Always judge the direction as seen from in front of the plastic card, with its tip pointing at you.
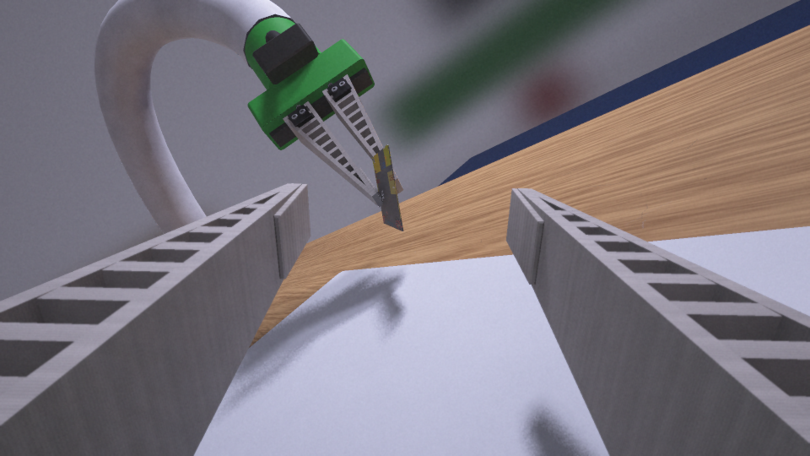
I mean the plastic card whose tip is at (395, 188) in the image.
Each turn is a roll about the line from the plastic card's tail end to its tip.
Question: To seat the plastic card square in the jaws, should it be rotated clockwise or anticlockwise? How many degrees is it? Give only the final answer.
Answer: anticlockwise, 25.3°
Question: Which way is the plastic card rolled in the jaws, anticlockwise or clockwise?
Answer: clockwise
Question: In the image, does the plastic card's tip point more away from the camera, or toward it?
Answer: toward
